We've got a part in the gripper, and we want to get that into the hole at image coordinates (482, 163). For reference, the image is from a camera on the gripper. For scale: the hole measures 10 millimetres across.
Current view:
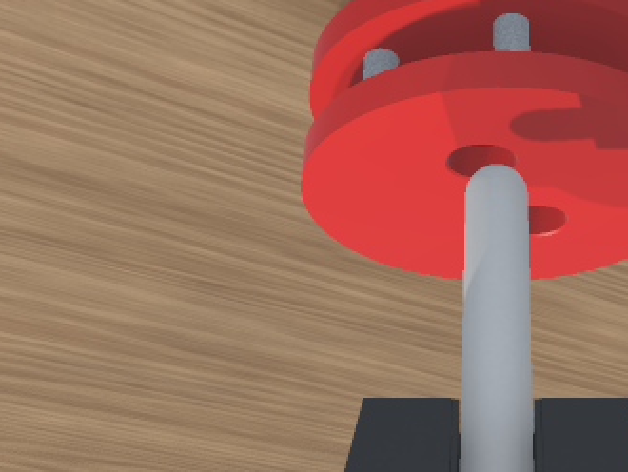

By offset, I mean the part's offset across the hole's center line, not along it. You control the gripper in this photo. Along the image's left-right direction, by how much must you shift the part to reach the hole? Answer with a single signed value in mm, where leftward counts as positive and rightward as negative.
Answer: +2.0 mm
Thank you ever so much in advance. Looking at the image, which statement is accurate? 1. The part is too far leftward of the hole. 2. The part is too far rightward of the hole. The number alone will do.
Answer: 2
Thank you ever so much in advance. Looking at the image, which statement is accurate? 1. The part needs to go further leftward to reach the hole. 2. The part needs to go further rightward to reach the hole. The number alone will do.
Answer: 1
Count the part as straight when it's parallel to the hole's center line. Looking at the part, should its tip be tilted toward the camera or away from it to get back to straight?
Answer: toward
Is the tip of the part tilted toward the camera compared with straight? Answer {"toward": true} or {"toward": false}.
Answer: {"toward": false}
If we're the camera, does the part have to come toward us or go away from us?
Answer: away from us
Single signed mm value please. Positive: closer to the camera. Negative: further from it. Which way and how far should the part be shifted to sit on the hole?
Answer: -10.3
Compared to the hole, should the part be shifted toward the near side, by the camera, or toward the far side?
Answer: Toward the far side, 10.3 mm.
